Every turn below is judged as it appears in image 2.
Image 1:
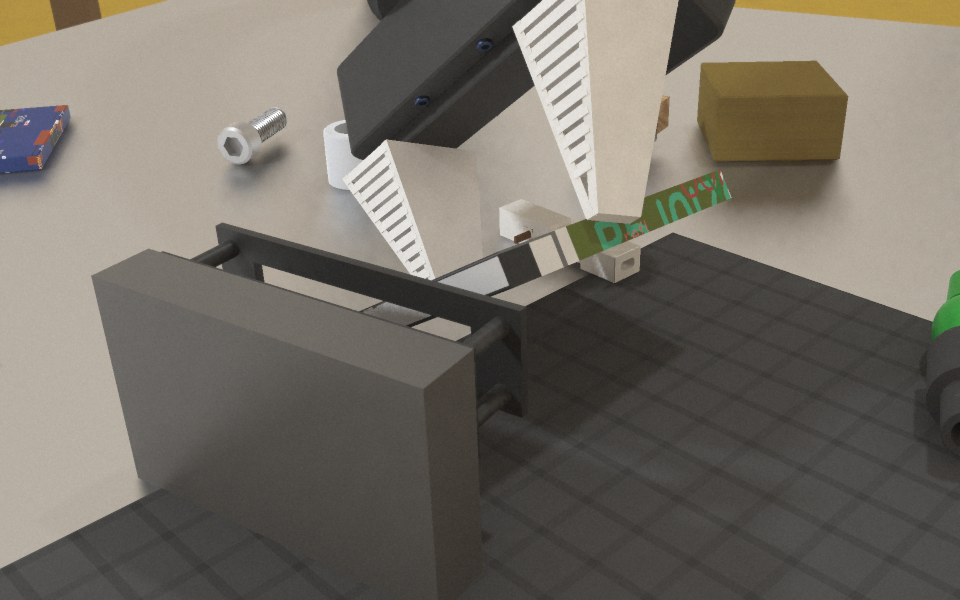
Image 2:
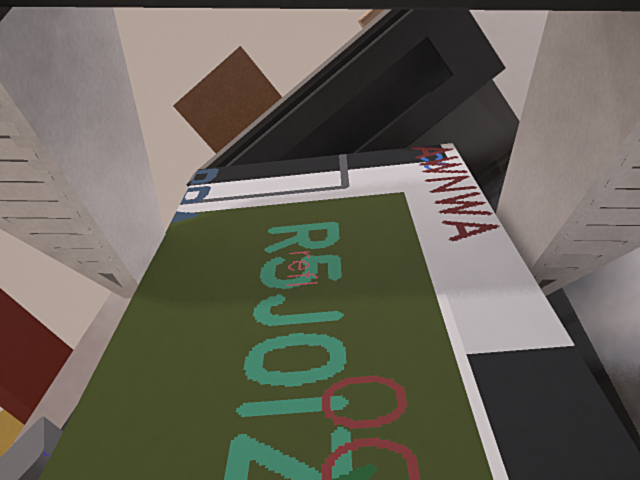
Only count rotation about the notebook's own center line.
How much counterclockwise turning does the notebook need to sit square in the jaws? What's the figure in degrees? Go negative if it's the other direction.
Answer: -6.5
